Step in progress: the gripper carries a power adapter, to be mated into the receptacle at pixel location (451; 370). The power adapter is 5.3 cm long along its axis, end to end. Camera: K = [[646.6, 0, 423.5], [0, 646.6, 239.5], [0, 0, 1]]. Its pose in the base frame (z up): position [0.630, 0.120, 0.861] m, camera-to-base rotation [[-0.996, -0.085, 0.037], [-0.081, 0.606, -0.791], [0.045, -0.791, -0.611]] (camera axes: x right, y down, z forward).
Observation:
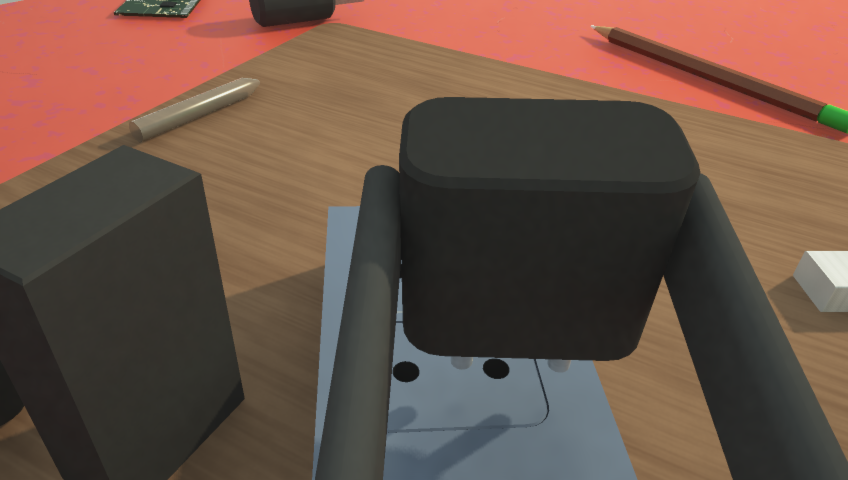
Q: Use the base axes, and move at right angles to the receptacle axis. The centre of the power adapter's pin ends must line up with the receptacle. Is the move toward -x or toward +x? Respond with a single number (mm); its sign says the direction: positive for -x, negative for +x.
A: -11
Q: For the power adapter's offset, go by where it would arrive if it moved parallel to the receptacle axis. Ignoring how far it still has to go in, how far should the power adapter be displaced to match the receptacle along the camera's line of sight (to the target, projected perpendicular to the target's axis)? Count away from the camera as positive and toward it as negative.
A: +3 mm
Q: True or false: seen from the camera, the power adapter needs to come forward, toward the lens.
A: False
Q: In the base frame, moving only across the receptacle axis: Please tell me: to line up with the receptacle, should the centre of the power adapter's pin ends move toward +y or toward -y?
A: -y
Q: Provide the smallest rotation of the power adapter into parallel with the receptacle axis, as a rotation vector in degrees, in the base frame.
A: [5, -2, 0]
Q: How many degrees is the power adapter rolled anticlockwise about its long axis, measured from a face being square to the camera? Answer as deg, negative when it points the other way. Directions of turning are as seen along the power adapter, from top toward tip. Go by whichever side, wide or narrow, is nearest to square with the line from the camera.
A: 11
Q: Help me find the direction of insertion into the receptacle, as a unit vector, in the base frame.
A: [0.00, 0.00, -1.00]
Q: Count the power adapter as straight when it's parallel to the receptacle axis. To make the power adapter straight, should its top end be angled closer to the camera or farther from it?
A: It should be angled farther from the camera.
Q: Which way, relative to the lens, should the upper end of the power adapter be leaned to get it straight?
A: Away from the lens
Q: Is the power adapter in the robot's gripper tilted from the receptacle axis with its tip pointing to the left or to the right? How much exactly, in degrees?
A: 1 degree right
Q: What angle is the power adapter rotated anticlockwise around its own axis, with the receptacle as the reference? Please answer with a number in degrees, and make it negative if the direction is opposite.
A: -6
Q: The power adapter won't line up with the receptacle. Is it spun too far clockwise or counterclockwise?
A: It's spun 6° too far clockwise.
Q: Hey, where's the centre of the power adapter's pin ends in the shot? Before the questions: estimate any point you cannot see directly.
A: [509, 363]
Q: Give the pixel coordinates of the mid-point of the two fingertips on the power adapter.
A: [531, 206]
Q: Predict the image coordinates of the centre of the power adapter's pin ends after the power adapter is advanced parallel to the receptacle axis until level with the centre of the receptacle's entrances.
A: [505, 388]
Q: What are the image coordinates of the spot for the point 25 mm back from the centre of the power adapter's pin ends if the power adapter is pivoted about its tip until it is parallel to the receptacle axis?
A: [527, 266]
